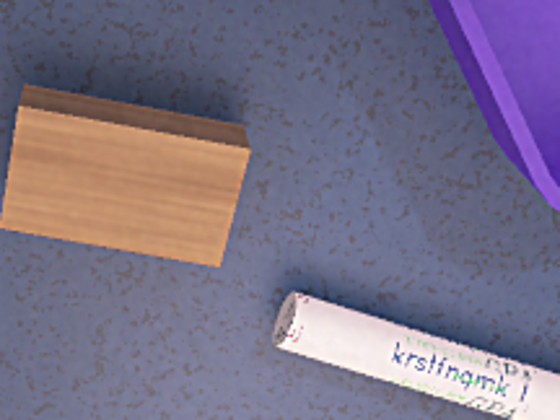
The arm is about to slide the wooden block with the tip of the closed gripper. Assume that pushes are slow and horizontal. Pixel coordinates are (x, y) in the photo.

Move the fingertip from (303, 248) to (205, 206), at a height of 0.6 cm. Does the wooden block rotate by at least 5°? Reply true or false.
false
